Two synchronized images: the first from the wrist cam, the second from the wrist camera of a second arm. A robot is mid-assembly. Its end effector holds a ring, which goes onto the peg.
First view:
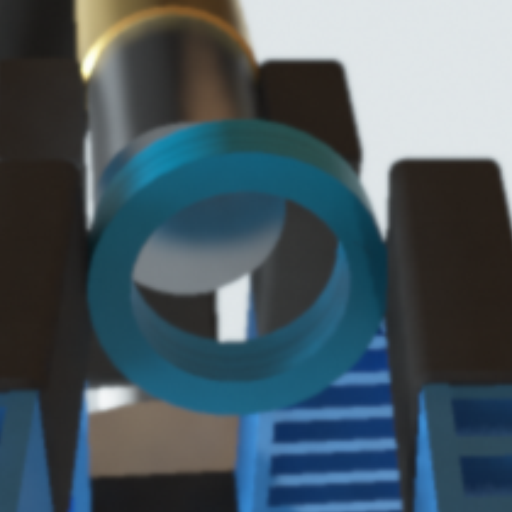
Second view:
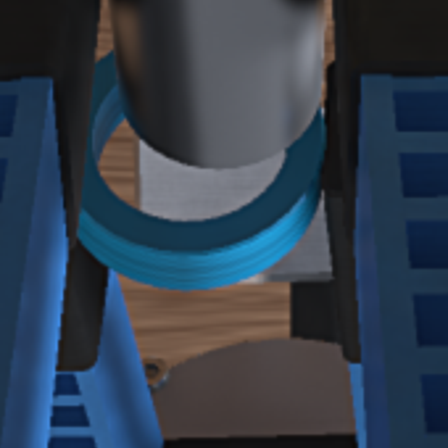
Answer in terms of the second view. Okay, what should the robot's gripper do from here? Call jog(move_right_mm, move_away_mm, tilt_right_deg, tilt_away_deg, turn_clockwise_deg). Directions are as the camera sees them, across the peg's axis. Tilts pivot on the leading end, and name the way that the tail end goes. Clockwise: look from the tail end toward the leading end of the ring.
jog(2.9, -2.1, 0, 0, 0)
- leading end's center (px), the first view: [234, 251]
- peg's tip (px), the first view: [190, 210]
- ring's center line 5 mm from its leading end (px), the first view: [239, 279]
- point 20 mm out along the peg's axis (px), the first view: [206, 319]
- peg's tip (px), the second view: [220, 82]
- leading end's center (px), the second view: [190, 134]
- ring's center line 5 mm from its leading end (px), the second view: [192, 162]
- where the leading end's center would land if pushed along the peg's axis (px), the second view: [186, 64]
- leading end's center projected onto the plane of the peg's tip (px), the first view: [222, 191]

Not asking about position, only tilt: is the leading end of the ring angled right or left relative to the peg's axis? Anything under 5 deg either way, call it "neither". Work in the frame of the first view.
neither
